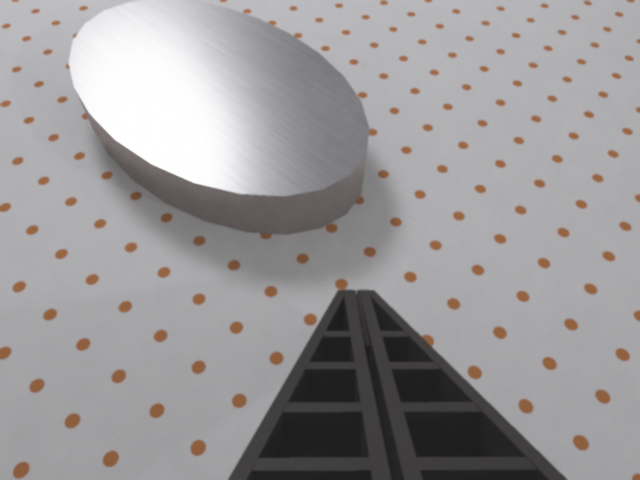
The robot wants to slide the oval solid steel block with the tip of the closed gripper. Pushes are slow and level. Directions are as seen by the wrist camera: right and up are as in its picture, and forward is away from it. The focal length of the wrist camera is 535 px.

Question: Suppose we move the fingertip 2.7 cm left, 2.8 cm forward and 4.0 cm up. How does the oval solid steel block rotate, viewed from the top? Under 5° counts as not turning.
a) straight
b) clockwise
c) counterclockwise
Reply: a
